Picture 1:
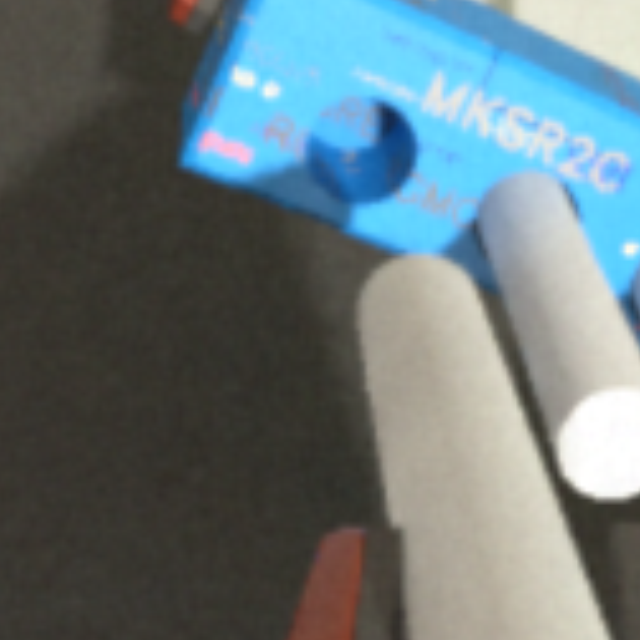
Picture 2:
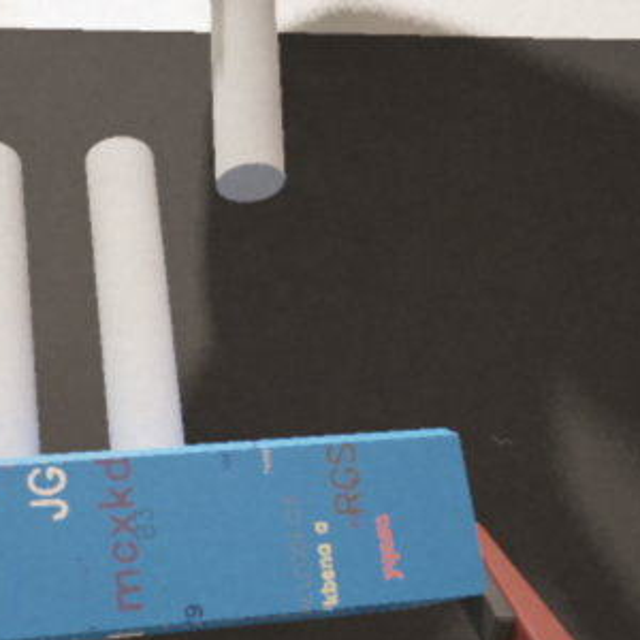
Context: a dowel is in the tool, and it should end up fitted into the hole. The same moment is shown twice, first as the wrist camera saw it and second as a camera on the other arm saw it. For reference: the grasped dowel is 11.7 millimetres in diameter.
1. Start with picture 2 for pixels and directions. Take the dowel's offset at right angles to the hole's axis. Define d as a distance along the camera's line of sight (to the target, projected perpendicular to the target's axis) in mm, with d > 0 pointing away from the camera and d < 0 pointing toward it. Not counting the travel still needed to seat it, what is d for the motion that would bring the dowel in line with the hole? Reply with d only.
2.6
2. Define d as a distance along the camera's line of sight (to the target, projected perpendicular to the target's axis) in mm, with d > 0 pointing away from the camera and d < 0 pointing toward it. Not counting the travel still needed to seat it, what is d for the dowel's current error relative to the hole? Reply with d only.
-2.6
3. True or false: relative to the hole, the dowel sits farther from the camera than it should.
False
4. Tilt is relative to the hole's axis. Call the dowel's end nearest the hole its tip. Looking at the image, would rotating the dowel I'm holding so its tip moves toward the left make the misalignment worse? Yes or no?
Yes
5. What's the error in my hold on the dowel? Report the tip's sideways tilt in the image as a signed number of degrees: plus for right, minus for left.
-5°
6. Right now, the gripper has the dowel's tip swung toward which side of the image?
Left
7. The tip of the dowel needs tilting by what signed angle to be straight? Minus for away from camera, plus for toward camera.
+4°
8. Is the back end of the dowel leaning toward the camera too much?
Yes
